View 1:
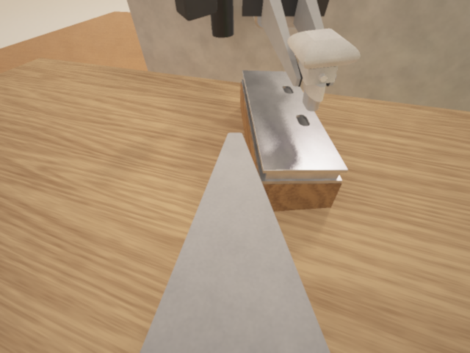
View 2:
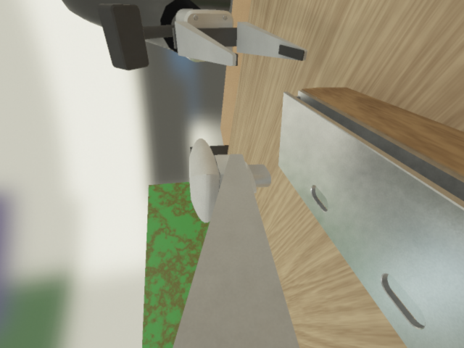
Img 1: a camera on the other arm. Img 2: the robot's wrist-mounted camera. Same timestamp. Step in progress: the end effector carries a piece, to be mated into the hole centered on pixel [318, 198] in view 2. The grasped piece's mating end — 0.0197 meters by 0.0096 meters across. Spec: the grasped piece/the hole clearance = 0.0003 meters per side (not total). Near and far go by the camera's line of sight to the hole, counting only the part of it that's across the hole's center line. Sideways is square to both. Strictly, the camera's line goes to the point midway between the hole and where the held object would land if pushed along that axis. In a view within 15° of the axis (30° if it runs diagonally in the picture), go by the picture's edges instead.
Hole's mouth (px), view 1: [302, 120]
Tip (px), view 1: [310, 105]
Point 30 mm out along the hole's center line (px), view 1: [312, 89]
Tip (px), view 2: [266, 175]
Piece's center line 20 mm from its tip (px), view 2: [237, 176]
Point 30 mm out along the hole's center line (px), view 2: [273, 206]
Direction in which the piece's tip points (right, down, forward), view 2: [0.97, -0.03, 0.23]
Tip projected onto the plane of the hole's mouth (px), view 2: [304, 169]
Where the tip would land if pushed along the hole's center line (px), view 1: [301, 133]
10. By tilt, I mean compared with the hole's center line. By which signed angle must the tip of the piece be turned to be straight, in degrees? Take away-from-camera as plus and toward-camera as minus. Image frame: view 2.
-5°
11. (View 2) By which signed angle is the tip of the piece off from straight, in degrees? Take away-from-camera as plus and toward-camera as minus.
+5°
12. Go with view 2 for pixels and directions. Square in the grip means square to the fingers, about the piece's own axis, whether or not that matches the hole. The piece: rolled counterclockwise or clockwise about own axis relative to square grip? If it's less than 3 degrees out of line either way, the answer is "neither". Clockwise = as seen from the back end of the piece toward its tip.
neither
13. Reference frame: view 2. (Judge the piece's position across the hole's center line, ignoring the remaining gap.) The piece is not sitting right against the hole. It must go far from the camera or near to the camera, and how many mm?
Near to the camera, by 12 mm.
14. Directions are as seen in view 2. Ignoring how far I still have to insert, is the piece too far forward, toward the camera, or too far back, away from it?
It's too far back.
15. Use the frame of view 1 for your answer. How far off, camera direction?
23 mm too close to the camera.
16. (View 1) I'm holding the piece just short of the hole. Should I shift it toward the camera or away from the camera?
I should shift it away from the camera.
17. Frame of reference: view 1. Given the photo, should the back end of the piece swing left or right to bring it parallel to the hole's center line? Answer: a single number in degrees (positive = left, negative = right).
-7
